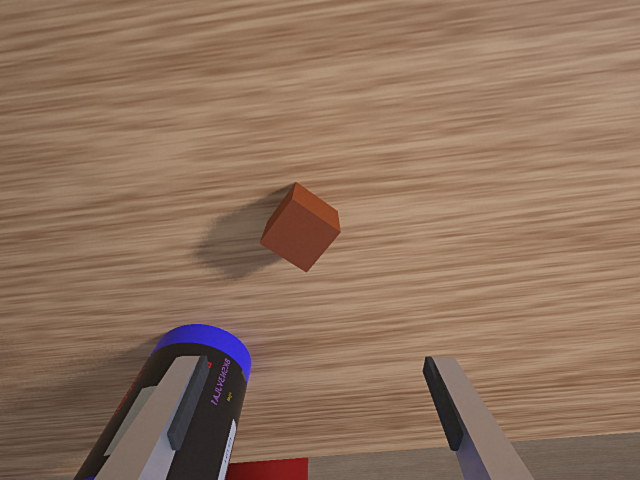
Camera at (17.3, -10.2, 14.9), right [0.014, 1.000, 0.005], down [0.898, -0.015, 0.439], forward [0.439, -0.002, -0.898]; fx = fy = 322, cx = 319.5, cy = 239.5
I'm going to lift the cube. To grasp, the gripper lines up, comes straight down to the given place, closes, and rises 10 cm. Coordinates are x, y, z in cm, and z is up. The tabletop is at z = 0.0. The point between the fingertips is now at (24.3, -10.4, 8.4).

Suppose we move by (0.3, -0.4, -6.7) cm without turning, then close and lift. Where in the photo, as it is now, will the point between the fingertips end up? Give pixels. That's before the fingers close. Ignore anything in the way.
(308, 254)

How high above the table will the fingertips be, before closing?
1.8 cm

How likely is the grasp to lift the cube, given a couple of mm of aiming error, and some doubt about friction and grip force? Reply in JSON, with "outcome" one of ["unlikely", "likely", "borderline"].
{"outcome": "unlikely"}
